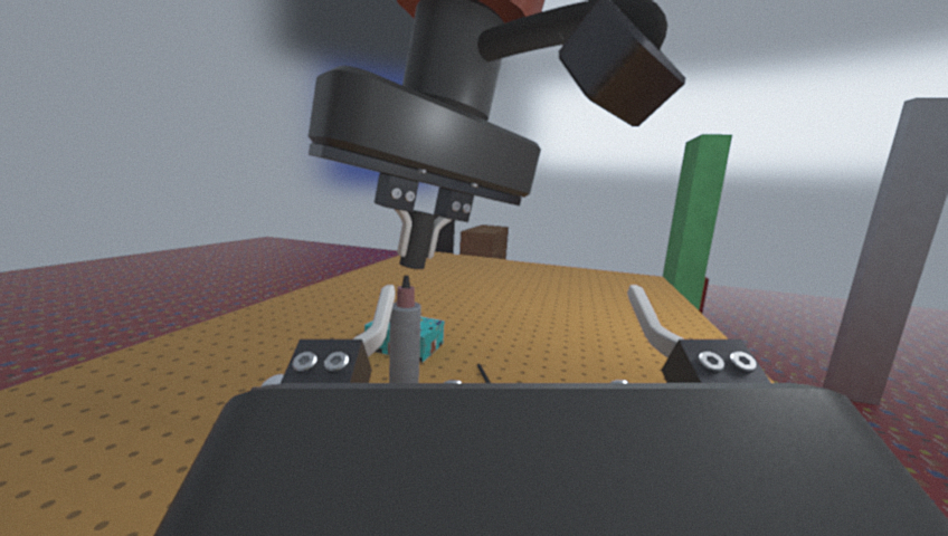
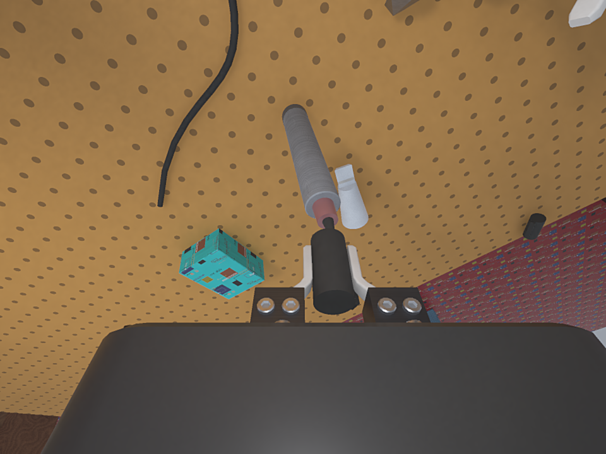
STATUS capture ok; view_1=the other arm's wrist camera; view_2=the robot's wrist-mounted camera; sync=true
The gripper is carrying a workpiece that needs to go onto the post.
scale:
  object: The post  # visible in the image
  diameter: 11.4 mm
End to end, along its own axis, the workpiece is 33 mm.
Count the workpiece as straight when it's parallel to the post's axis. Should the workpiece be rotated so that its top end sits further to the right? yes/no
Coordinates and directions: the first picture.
no
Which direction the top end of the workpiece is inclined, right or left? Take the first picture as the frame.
It is inclined to the right.
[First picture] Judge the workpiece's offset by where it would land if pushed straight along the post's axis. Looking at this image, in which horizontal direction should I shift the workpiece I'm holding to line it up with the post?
To the left.
